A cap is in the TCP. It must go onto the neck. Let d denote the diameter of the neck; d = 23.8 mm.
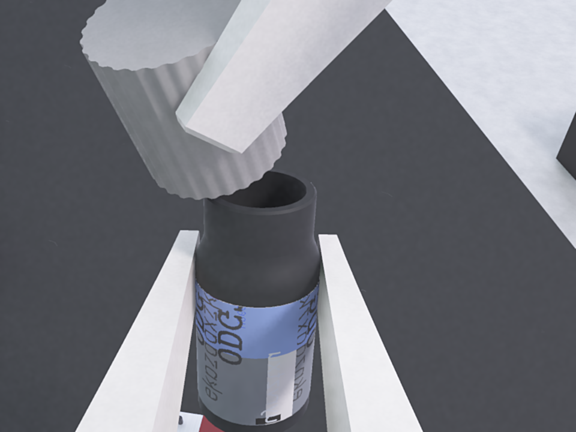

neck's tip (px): (260, 187)
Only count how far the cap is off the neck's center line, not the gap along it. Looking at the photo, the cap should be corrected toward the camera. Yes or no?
Yes
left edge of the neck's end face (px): (205, 186)
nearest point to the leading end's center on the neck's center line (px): (261, 150)
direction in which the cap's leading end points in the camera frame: [0.19, 0.62, 0.76]
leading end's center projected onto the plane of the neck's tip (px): (217, 182)
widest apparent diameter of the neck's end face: 109 px
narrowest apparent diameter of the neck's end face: 44 px
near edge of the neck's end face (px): (262, 211)
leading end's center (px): (217, 145)
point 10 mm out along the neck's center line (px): (261, 142)
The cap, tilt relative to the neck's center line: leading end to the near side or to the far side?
far side
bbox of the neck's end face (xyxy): [205, 167, 314, 211]
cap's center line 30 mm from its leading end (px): (165, 16)
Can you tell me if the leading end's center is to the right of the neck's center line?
no
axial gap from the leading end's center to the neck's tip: 8 mm
